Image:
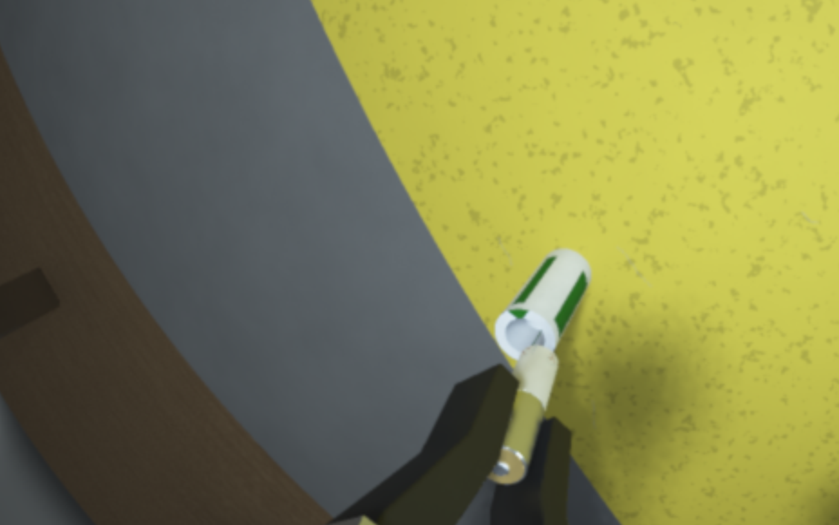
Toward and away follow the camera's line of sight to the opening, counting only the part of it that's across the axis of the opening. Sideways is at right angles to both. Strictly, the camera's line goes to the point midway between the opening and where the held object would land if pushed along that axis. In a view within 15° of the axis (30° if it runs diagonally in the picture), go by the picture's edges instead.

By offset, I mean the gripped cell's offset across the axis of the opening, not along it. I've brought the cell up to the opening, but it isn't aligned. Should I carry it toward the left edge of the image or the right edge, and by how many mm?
The left edge, 6.7 mm
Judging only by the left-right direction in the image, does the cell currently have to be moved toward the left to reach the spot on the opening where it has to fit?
Yes
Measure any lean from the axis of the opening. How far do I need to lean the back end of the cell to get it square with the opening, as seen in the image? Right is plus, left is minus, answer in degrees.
-5°
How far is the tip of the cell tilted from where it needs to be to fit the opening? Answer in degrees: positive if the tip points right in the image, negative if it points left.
-5°
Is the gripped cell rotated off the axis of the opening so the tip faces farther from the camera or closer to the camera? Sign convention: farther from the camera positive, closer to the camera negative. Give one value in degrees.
7
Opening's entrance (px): [524, 336]
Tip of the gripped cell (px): [538, 361]
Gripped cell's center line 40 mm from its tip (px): [505, 454]
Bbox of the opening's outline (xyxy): [505, 318, 544, 354]
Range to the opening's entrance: 16.9 cm
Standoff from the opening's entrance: 6.5 mm
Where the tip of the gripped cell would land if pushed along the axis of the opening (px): [545, 348]
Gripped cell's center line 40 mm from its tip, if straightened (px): [481, 459]
